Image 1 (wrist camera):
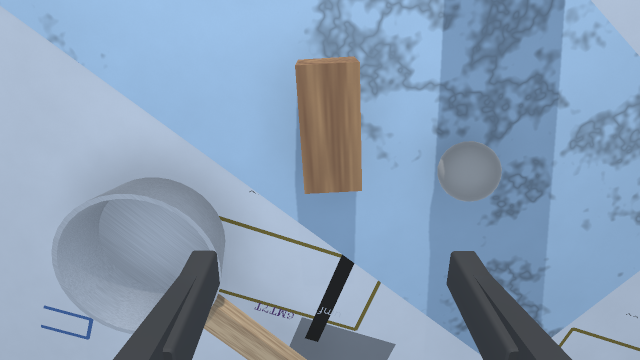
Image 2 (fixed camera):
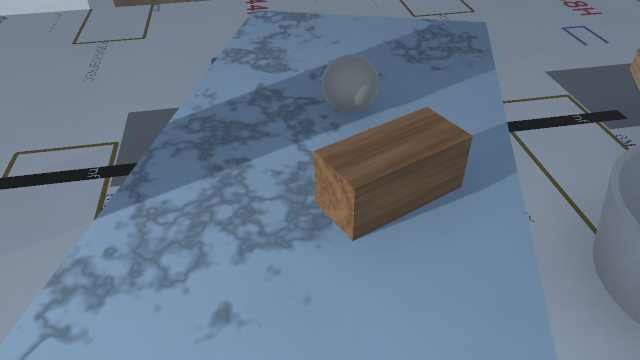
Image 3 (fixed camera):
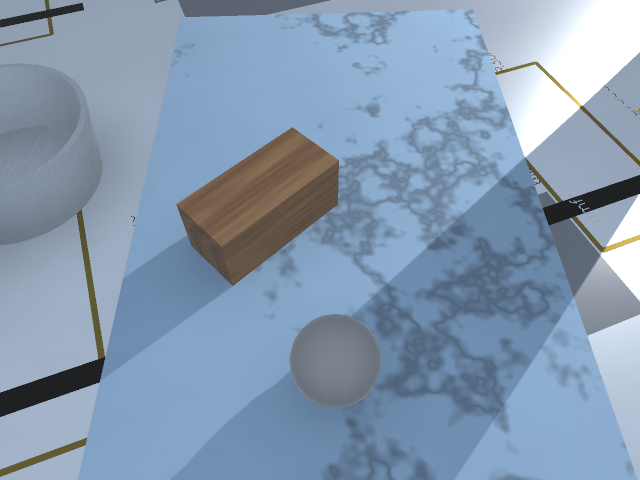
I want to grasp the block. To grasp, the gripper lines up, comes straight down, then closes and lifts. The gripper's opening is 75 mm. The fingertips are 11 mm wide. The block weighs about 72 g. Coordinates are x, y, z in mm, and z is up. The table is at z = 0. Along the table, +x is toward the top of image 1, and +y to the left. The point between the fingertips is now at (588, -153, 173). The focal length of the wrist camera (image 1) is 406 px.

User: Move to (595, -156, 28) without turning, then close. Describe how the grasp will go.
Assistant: It's held firmly, and lifts cleanly.
